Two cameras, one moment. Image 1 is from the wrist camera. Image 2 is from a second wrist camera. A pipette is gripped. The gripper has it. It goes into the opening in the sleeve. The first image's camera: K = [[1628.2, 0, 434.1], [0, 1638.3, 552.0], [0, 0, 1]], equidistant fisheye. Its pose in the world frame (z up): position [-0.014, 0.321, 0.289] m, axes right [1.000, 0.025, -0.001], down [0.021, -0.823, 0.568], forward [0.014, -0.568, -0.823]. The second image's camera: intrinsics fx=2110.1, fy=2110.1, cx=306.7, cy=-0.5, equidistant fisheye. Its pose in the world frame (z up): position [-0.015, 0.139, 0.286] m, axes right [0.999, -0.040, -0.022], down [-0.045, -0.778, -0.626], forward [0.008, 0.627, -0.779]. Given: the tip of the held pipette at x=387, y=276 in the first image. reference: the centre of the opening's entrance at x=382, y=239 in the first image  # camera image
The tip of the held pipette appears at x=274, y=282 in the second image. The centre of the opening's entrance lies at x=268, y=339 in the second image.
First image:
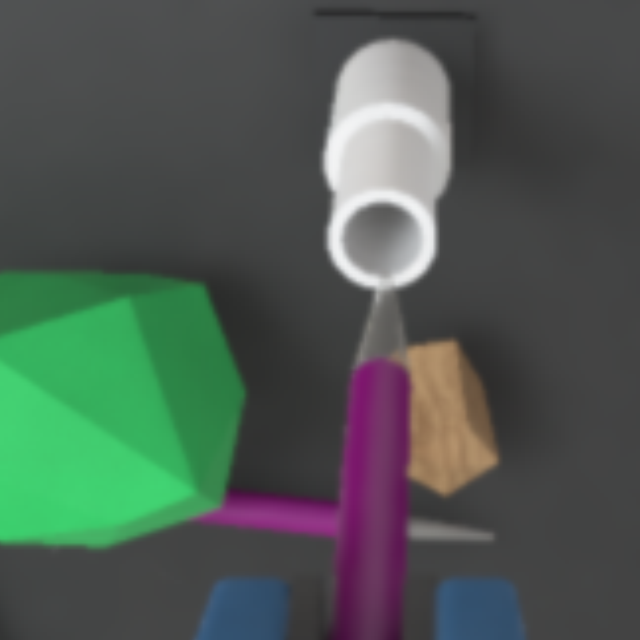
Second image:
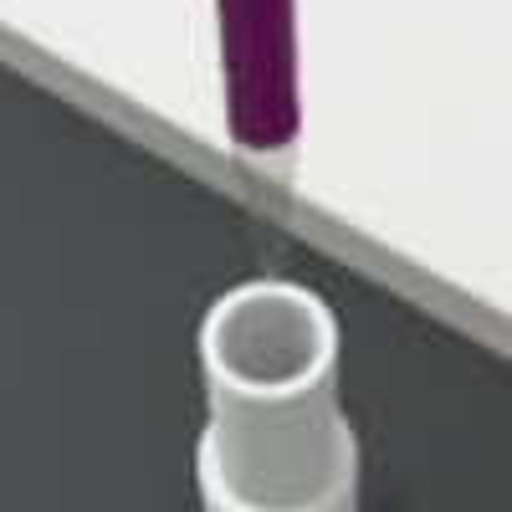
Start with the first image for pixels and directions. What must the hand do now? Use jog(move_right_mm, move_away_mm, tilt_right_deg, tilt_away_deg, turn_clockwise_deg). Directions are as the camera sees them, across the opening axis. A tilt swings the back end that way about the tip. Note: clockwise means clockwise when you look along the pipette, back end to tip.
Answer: jog(-1.0, 0.1, 0, 0, 0)
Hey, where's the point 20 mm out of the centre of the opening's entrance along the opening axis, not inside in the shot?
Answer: x=377, y=312
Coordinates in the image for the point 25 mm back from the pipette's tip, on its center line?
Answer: x=381, y=380
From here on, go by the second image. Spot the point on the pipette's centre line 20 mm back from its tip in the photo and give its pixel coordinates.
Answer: x=266, y=161
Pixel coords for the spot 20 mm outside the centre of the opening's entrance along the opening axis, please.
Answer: x=260, y=229
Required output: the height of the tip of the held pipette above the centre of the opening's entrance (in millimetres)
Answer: 11 mm
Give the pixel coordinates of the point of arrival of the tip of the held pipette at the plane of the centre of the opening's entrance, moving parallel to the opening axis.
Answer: x=278, y=338
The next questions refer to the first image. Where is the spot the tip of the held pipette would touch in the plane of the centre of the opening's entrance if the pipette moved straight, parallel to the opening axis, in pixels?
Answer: x=390, y=239
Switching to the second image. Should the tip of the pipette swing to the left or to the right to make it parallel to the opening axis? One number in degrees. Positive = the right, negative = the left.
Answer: 0.0
